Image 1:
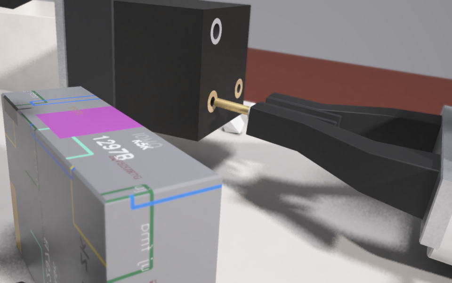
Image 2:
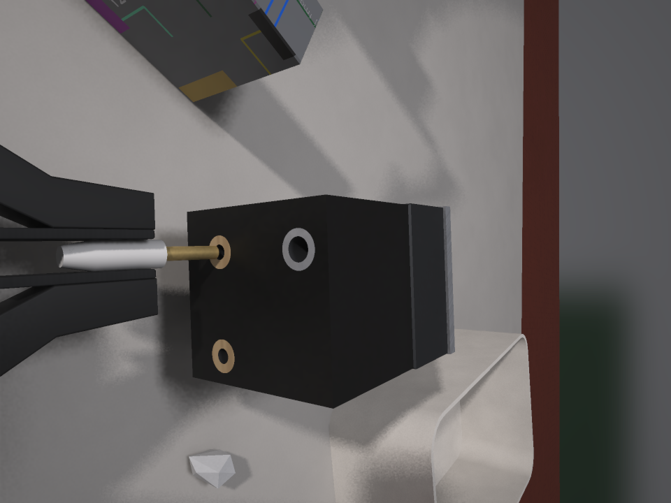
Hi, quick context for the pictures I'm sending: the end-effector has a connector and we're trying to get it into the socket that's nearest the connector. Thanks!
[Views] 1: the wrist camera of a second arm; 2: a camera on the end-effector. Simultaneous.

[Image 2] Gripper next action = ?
Swing the connector's tail end 5 degrees nearer to the camera, pivoting on its tip. Then slide it straight in.
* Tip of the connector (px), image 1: [214, 101]
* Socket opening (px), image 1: [212, 101]
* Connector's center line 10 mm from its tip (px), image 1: [234, 107]
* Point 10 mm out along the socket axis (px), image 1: [232, 105]
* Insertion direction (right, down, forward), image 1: [-0.91, -0.19, 0.36]
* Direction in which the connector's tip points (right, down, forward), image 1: [-0.90, -0.27, 0.33]
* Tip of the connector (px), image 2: [216, 252]
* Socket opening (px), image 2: [219, 252]
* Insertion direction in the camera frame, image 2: [0.59, -0.02, 0.80]
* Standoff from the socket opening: 1 mm
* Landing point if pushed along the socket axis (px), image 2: [219, 252]
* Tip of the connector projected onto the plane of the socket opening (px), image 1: [212, 101]
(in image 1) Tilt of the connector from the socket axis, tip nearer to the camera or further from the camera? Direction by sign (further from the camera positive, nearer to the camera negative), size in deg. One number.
-1
